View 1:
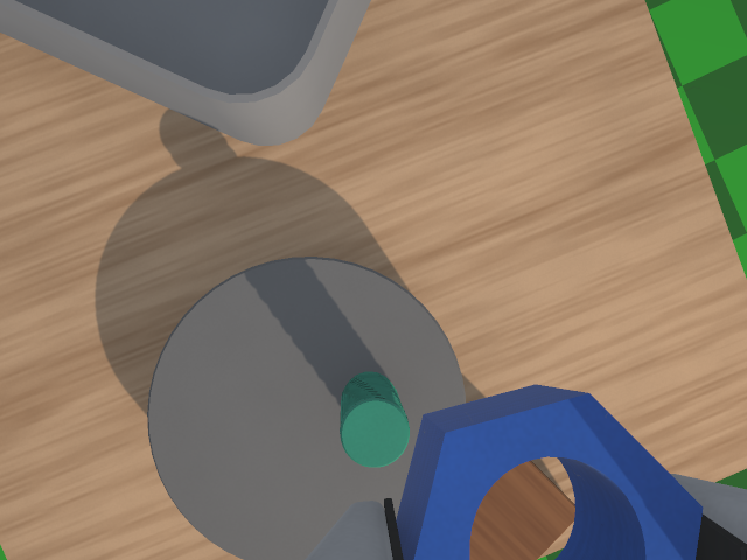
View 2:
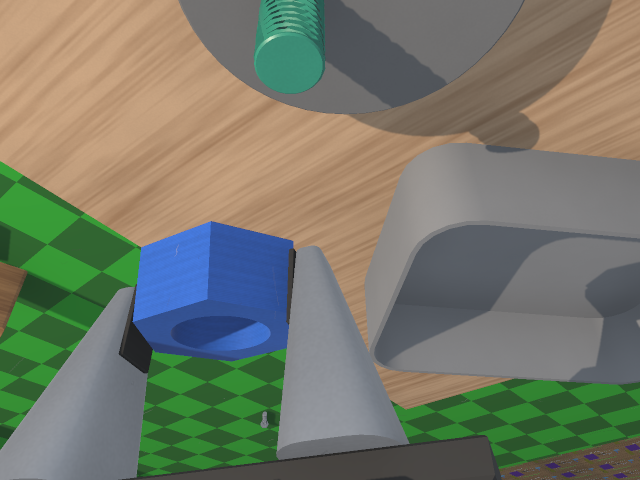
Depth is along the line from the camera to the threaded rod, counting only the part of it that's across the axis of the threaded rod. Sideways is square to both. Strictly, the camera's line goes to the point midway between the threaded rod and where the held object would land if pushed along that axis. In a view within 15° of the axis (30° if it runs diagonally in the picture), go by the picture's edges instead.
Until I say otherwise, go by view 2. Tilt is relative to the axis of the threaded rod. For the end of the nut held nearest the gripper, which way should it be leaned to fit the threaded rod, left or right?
left

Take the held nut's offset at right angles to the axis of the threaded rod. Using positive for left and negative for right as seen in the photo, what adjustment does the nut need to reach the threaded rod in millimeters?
-11.7 mm

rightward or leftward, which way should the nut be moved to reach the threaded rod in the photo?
rightward

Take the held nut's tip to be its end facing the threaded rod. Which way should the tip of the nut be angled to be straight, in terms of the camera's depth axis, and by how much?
Away from the camera, 9°

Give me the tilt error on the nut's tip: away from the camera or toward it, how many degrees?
Toward the camera, 9°

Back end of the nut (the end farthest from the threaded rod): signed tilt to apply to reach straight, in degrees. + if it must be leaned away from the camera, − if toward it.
-9°

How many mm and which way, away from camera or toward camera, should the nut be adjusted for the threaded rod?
15.3 mm toward the camera.

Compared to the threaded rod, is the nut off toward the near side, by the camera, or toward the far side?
Toward the far side, 15.3 mm.
